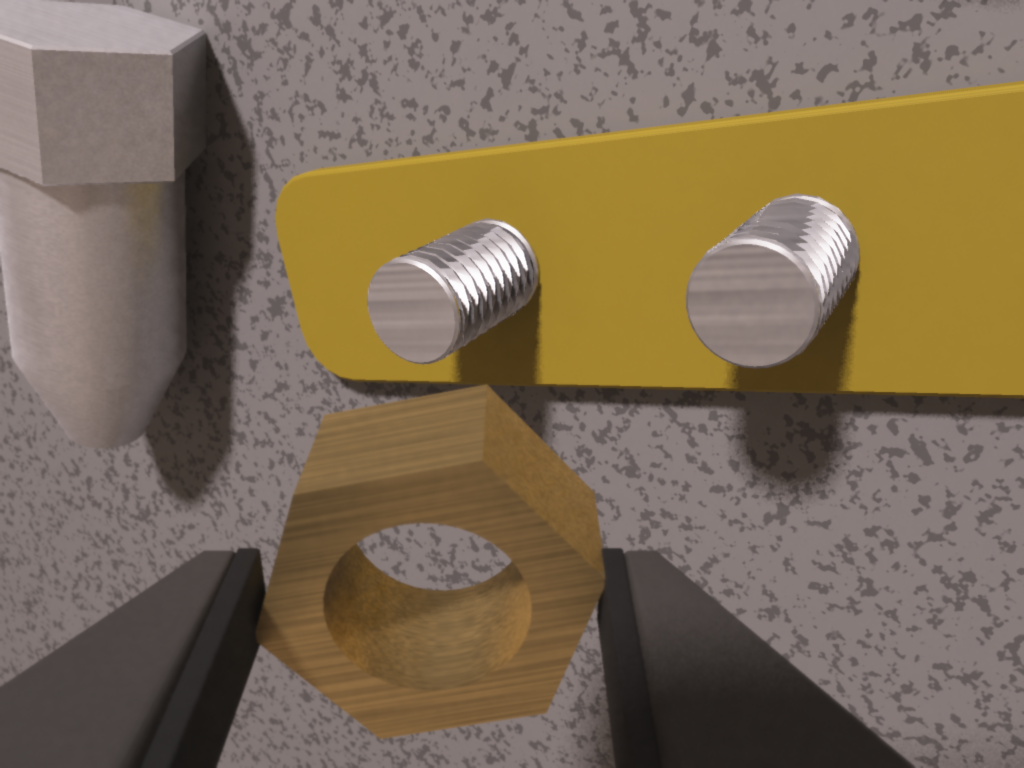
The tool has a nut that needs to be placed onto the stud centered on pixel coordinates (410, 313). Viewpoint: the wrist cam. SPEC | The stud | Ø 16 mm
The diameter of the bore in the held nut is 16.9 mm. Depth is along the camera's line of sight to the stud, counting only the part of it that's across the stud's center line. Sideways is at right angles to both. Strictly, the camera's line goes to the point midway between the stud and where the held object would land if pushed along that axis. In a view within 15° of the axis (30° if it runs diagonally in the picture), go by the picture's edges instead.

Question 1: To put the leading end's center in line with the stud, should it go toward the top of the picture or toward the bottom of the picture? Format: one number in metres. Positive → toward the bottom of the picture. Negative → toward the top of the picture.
-0.021
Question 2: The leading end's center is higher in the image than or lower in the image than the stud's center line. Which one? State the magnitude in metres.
0.021 m lower
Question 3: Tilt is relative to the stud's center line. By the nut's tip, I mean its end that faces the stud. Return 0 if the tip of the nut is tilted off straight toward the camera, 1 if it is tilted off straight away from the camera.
1
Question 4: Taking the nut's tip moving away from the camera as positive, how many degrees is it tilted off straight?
22°
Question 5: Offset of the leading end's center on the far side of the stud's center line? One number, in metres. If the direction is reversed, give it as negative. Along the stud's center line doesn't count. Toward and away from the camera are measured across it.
-0.021
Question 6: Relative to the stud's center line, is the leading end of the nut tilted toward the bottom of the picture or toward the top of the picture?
Up
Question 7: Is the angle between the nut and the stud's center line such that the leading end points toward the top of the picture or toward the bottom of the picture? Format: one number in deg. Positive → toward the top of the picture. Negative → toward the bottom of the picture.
18
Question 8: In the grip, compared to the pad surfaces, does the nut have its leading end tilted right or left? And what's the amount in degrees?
0 degrees
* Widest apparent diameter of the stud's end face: 105 px
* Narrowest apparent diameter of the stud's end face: 80 px
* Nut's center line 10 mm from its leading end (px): (430, 583)
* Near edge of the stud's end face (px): (443, 288)
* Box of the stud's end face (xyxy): [368, 263, 454, 362]
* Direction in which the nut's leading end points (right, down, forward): [0.00, -0.43, 0.90]
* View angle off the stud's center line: 40 degrees
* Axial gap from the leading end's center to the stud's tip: 0.039 m
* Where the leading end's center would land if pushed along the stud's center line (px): (604, 372)
